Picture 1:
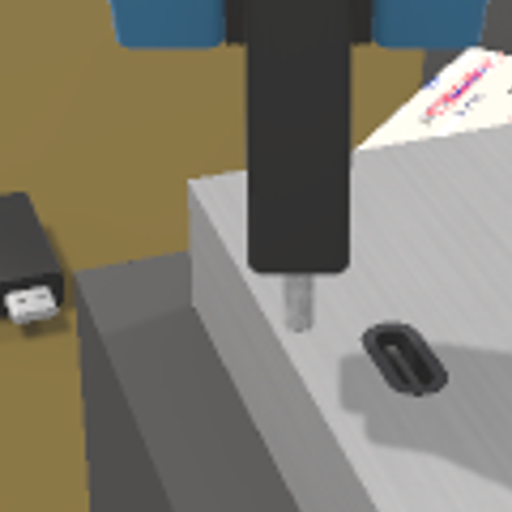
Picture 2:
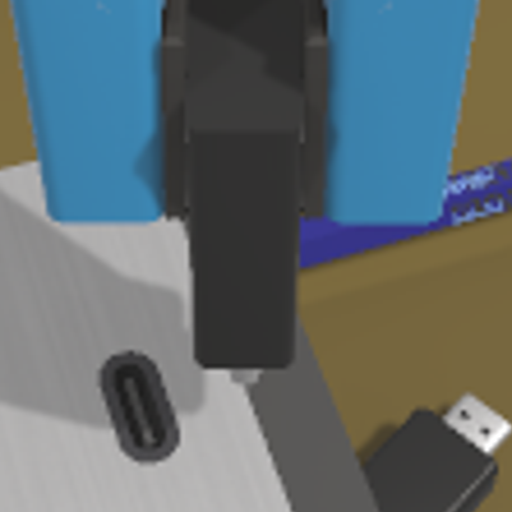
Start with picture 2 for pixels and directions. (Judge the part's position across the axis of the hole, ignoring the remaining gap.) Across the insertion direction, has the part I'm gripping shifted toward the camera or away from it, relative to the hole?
It has shifted away from the camera.
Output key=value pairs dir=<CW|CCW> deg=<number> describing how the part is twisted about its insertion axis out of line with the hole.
dir=CW deg=19
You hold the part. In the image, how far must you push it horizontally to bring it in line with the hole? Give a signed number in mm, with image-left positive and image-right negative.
+9 mm
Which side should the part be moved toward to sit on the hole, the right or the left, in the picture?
left
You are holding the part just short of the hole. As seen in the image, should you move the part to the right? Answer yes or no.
No
